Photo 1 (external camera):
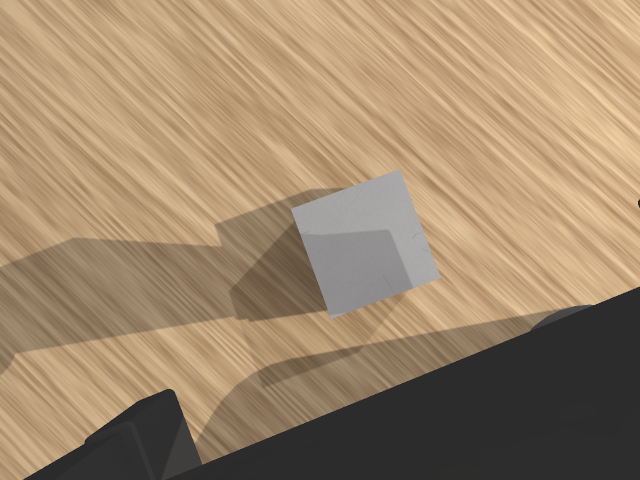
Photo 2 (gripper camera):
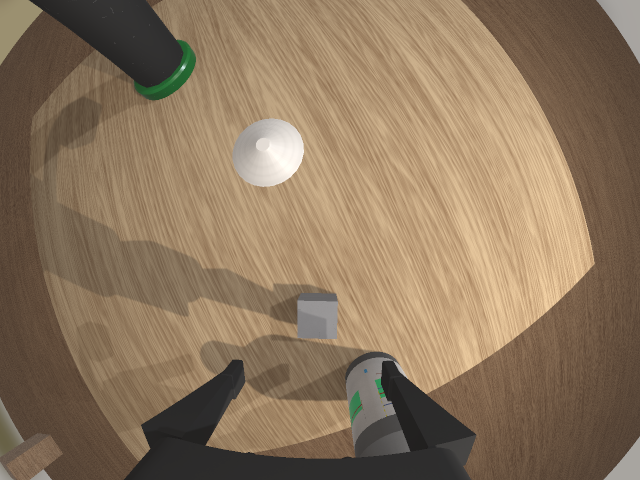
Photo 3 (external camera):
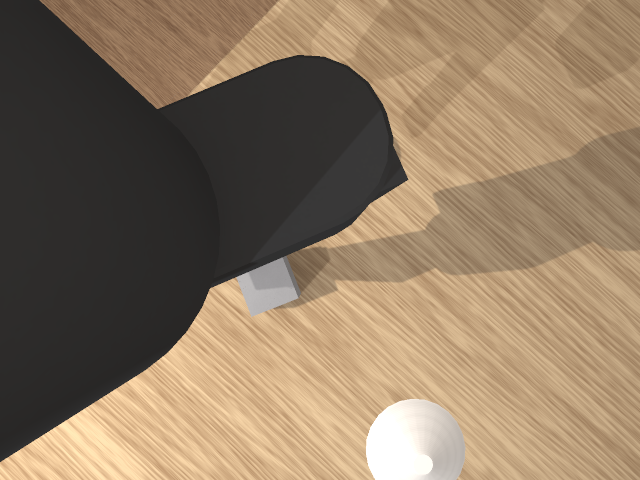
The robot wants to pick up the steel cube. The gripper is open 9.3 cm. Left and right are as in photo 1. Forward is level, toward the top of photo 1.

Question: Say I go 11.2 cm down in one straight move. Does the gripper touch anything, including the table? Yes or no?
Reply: Yes
